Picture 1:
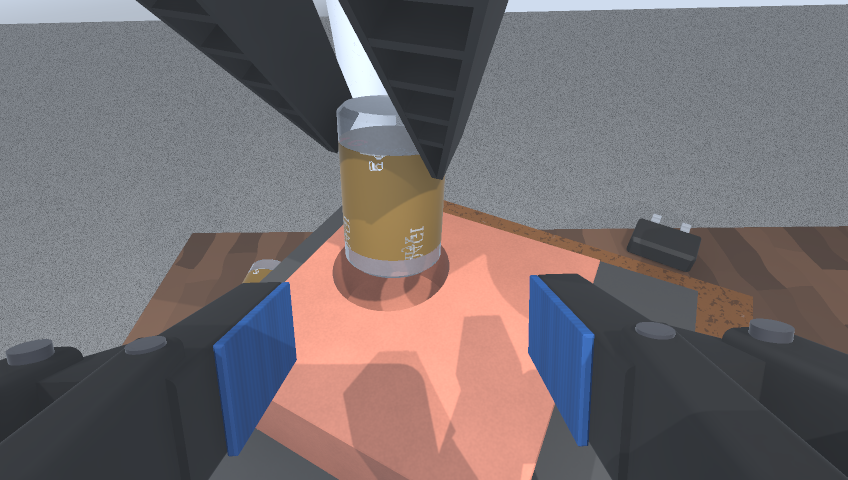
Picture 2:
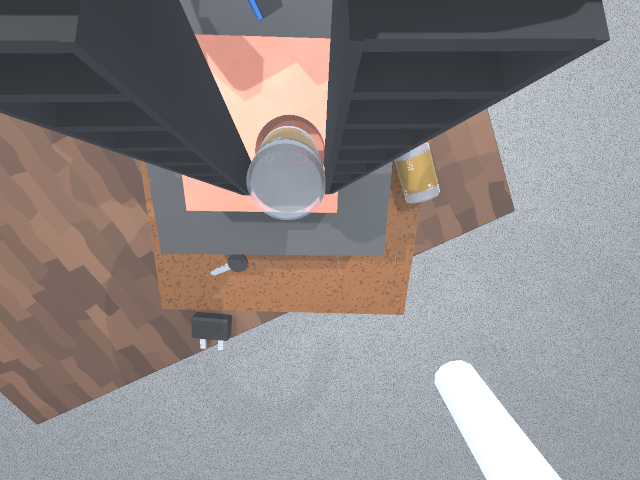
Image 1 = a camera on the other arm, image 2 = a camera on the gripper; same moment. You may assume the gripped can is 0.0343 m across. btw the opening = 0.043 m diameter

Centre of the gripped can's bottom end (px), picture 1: [393, 254]
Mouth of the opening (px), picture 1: [391, 264]
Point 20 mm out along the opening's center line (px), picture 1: [386, 223]
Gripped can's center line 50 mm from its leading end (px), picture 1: [393, 115]
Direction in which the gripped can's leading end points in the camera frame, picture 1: [-0.03, 0.88, 0.48]
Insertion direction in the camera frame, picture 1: [0.02, 0.74, 0.67]
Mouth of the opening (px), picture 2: [290, 153]
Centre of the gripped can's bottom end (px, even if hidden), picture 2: [289, 156]
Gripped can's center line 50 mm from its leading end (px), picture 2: [286, 183]
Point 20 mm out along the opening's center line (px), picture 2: [287, 152]
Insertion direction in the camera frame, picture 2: [-0.02, -0.30, 0.95]
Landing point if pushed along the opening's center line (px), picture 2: [290, 156]
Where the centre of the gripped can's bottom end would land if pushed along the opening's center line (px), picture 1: [394, 262]
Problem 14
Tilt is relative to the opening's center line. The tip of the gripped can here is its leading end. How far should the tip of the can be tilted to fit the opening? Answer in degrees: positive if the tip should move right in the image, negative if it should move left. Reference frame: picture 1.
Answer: +5°
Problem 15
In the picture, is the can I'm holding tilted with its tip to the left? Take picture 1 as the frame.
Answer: Yes
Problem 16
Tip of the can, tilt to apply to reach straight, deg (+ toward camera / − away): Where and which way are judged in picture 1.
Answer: -13°
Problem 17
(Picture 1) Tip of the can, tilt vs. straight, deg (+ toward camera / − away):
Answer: 13°
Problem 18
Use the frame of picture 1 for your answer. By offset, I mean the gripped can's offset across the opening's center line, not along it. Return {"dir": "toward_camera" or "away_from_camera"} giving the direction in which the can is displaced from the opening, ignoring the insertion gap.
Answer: {"dir": "away_from_camera"}
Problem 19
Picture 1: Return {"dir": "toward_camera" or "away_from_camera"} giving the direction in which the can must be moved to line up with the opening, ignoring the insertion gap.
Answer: {"dir": "toward_camera"}
